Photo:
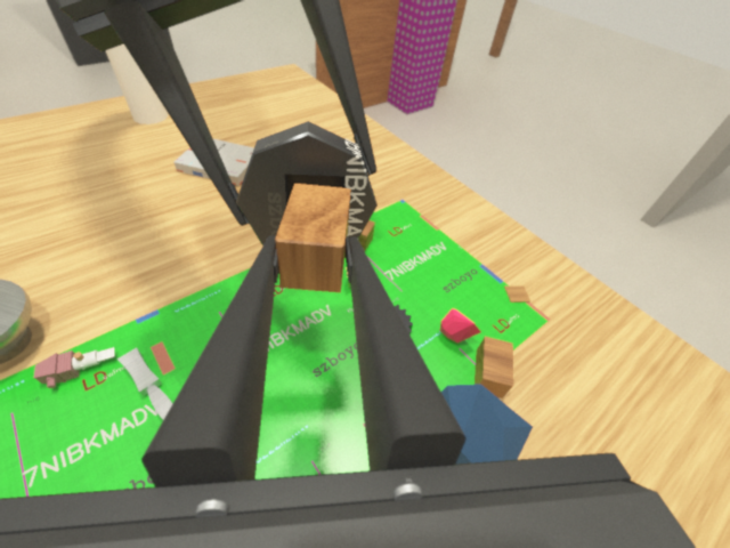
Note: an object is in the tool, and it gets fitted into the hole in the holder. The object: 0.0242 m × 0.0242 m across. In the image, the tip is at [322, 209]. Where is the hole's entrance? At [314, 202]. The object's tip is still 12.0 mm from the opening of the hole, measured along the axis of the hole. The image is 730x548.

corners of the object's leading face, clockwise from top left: [296, 184], [349, 189], [346, 232], [298, 227]
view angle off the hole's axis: 27 degrees
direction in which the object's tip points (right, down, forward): [0.03, -0.67, 0.74]
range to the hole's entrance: 18.4 cm
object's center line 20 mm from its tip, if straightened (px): [323, 232]
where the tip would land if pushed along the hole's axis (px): [322, 197]
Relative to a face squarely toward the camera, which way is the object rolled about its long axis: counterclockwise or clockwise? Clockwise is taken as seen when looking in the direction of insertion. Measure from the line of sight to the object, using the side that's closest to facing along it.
counterclockwise
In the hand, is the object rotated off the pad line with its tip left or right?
right
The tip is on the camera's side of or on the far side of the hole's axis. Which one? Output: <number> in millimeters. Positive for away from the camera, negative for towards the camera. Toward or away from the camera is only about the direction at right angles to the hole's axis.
-2.6
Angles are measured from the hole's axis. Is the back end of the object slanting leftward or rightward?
It slants leftward.
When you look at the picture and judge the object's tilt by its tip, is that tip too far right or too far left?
The tip is too far right.
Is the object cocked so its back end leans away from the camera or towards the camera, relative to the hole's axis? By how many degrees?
5 degrees away
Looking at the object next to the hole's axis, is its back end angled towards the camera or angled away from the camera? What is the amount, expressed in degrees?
5 degrees away
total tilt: 9 degrees
